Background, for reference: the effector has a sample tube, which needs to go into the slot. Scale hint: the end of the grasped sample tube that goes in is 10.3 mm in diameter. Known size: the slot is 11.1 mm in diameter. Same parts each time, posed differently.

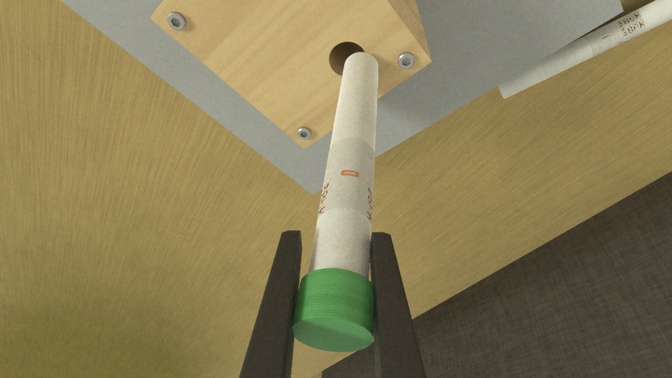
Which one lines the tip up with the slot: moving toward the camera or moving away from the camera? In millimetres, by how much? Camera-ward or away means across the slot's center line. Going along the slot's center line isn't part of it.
toward, 2.0 mm

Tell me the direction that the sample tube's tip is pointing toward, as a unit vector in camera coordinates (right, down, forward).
[0.10, -0.72, 0.69]

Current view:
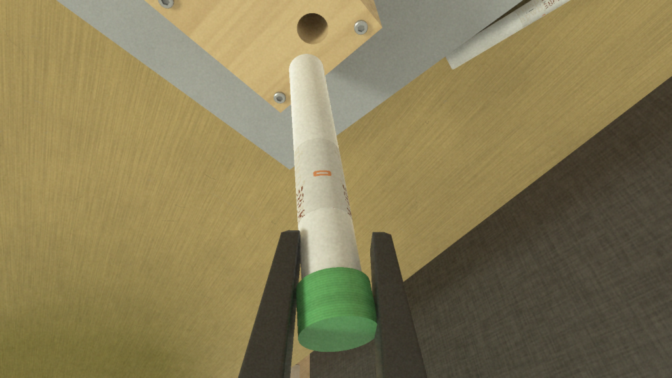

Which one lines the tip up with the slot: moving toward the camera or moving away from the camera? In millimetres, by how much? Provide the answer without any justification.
away, 0.7 mm

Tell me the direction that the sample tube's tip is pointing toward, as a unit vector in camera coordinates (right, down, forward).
[-0.11, -0.71, 0.69]

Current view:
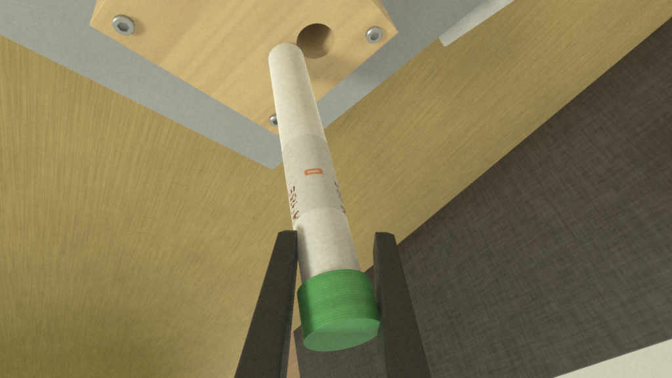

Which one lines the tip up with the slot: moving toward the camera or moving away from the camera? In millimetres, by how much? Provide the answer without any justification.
toward, 2.1 mm

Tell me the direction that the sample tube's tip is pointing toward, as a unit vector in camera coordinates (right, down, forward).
[-0.19, -0.74, 0.64]
